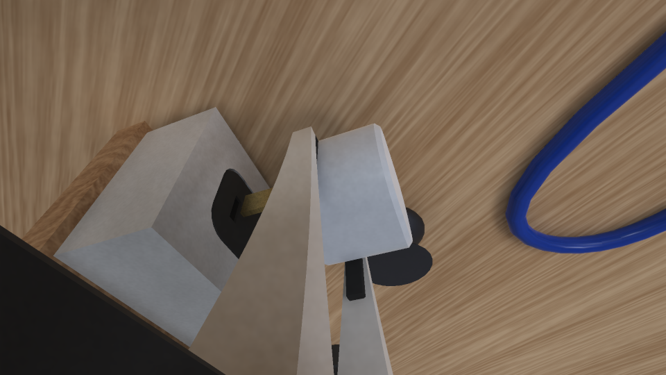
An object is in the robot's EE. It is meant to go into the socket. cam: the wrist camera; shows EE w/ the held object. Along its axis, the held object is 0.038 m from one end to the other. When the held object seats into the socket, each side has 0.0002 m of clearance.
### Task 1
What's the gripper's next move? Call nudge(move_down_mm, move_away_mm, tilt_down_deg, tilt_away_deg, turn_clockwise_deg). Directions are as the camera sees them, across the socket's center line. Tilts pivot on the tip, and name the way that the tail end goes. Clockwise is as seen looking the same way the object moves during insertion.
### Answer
nudge(0.1, -0.1, 0, 0, 0)
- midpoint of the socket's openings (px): (248, 225)
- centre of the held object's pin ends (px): (255, 222)
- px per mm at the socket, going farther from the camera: 1.9
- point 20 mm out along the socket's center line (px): (318, 206)
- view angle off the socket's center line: 61 degrees
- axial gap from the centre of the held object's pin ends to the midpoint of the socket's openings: 2.0 mm
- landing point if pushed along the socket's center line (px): (248, 224)
